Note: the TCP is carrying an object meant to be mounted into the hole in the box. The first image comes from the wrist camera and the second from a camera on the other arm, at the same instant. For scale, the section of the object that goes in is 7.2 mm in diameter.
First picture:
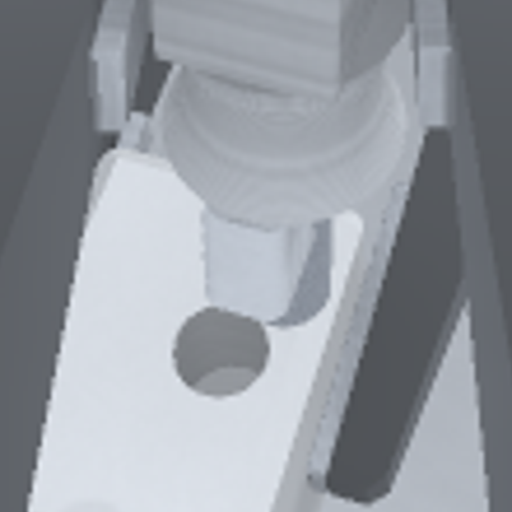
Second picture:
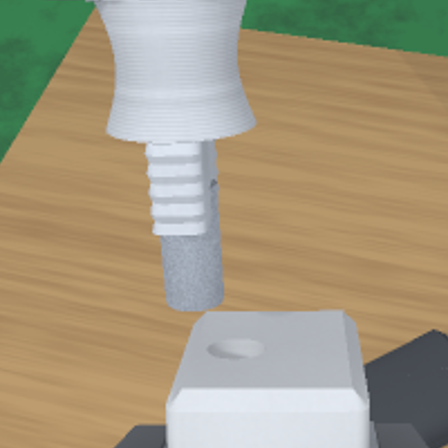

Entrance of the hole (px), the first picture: [221, 350]
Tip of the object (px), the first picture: [284, 287]
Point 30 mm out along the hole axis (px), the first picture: [188, 162]
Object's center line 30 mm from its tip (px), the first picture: [283, 46]
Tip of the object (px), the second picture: [195, 300]
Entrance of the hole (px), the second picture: [236, 348]
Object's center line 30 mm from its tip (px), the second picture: [175, 51]
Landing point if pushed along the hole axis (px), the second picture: [198, 357]
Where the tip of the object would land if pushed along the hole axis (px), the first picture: [289, 329]
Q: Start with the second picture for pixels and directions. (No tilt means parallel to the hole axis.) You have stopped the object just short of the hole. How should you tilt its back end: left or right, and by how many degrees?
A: Right, 2°
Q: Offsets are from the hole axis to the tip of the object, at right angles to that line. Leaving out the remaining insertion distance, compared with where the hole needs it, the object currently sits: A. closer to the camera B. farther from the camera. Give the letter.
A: A
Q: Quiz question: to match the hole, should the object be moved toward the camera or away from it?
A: Away from it
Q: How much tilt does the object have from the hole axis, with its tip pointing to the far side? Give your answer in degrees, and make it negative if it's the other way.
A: 6
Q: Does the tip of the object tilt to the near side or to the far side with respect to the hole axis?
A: Far side
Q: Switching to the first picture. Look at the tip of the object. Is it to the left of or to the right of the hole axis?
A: Right
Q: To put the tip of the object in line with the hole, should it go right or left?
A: Left
